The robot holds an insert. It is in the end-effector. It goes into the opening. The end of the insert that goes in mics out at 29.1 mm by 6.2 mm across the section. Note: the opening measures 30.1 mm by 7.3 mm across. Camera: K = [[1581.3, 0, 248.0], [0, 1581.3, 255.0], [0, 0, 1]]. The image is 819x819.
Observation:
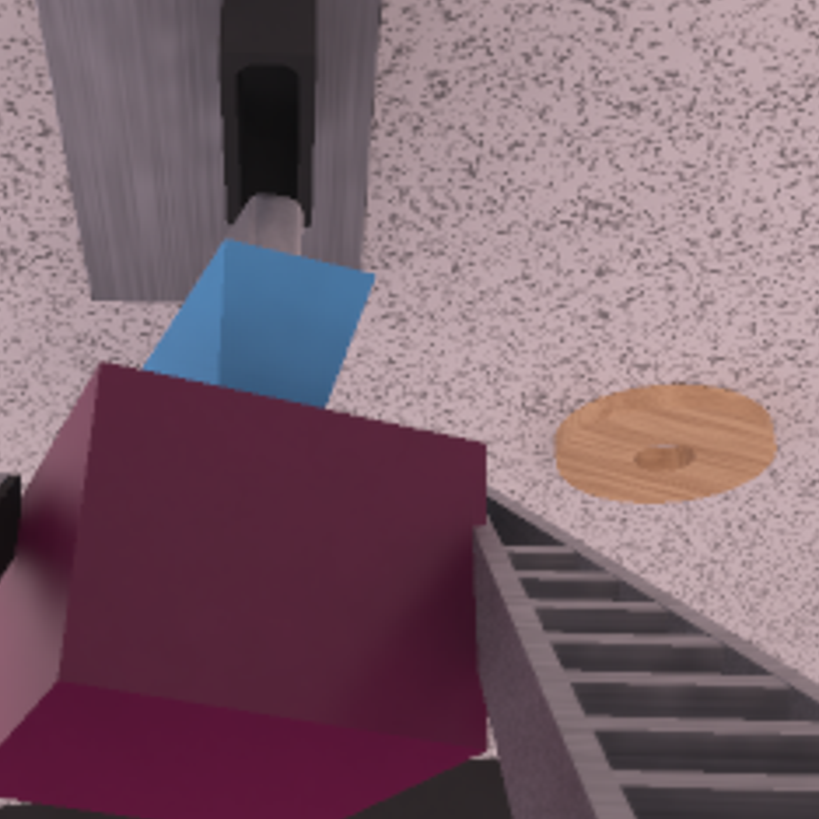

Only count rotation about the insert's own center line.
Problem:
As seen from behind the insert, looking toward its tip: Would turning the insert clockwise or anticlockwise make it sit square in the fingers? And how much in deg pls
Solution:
Anticlockwise, 20°
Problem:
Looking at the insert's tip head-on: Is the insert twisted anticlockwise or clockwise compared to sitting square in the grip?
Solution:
Anticlockwise
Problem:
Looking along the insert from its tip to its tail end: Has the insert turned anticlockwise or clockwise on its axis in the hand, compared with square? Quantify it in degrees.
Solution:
Anticlockwise, 20°
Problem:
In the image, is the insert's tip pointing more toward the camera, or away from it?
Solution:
Away
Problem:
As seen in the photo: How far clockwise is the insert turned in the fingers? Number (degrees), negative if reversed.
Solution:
20
